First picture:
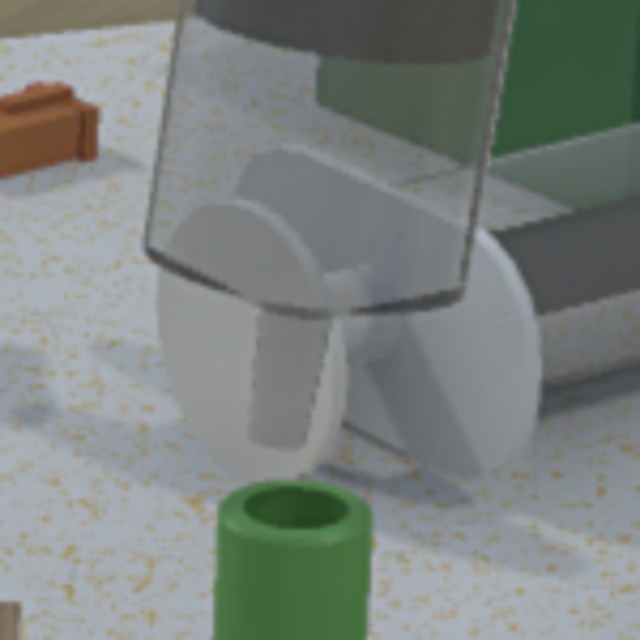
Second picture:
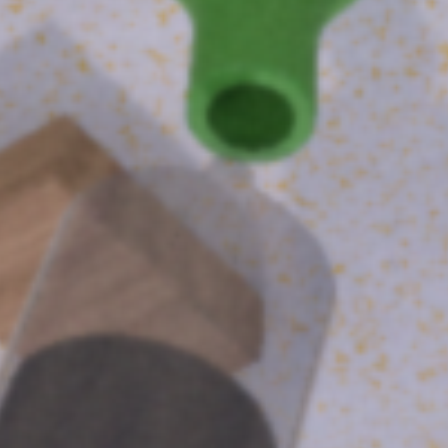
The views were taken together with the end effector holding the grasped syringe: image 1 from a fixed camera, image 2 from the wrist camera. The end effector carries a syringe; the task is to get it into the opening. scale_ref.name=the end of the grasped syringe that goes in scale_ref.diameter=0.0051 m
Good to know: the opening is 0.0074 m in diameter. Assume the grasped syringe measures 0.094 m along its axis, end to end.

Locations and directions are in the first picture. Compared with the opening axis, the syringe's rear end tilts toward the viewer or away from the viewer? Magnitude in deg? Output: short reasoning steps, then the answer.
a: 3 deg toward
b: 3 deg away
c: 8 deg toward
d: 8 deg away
If it were straight, the syringe would be seen about 67° from end-on
It's seen about 75° from end-on
Its rear end leans 75 - 67 = 8° away from the viewer, so its tip points toward the viewer
Answer: d

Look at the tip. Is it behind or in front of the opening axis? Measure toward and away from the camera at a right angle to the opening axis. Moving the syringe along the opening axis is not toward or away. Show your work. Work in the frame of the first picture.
The first picture: tip at [275, 441], opening at [295, 508]
The second picture: tip at [231, 174], opening at [250, 117]
Let g be the gap along the axis, d the offset away from the first picture's camera, and s the offset to the right in the first picture
s ≈ -1.6 mm
In the first picture it looks 4.6 mm out along the axis: 0.91 g + 0.4 d = 4.6
In the second picture it looks -1.3 mm across the axis (right is positive): -0.79 d - 0.61 s = -1.3
Solving: g = 3.8 mm, d = 2.9 mm
Answer: Behind

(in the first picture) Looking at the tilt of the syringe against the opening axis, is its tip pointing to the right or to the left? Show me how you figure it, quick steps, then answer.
Tip at [275, 441]
30 mm back along its center line: [343, 20]
If it were straight, that would be at [293, 31]
The difference has a component of 49.5 px to the right
At about 14.95 px/mm, that's 49.5 / 14.95 = 3.3 mm
Its rear end leans asin(3.3 / 30) = 6° that way, so its tip points to the left
Answer: Left
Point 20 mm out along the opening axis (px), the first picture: [307, 239]
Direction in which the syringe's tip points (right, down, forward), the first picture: [-0.10, 0.94, 0.32]
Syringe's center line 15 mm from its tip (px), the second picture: [187, 298]
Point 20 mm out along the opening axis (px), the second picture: [239, 288]
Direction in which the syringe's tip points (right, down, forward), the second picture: [0.13, -0.70, 0.70]
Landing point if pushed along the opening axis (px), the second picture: [233, 144]
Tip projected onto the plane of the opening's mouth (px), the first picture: [273, 490]
